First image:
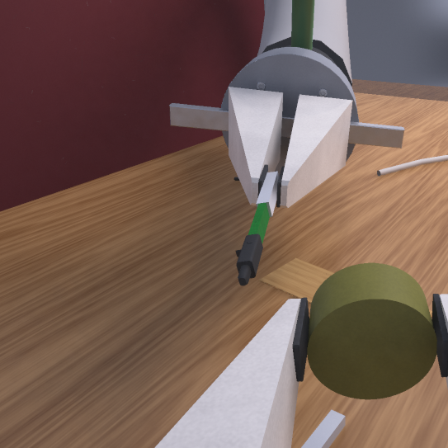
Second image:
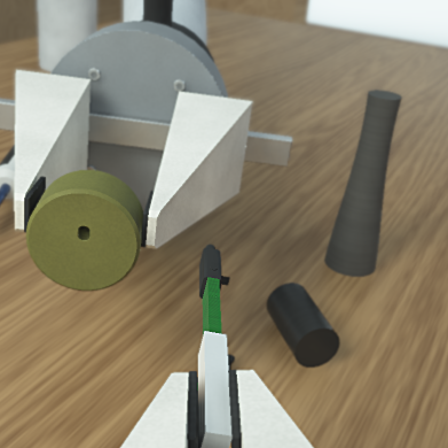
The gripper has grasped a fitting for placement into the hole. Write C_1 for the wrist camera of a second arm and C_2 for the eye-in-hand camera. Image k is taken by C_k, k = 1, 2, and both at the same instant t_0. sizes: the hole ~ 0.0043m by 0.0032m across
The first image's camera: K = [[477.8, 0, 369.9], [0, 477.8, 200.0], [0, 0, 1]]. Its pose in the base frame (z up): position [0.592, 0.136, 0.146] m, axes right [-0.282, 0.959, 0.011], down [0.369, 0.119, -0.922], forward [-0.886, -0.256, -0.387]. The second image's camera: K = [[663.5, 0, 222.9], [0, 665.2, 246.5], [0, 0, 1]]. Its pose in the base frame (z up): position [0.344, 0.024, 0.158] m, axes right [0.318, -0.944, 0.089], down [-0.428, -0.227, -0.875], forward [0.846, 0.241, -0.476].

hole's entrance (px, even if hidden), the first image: [367, 301]
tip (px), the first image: [242, 281]
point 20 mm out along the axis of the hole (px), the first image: [364, 261]
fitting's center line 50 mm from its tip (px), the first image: [266, 203]
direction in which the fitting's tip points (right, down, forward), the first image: [0.07, 0.43, -0.90]
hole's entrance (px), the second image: [83, 233]
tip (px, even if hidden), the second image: [209, 248]
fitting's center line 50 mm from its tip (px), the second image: [212, 360]
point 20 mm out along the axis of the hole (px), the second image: [71, 267]
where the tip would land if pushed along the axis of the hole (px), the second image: [209, 236]
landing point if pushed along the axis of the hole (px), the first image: [237, 299]
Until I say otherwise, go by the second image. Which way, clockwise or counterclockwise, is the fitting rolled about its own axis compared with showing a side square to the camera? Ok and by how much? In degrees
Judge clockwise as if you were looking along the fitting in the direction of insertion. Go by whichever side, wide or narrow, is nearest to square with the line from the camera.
clockwise, 14°
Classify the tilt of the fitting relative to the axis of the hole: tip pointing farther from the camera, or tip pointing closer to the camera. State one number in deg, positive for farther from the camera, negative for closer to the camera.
0
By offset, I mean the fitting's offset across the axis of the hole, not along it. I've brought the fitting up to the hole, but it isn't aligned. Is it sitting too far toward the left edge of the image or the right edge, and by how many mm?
The right edge, 34.1 mm
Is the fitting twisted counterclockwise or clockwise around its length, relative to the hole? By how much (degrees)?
clockwise, 5°
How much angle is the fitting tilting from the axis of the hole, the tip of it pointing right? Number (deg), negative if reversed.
0
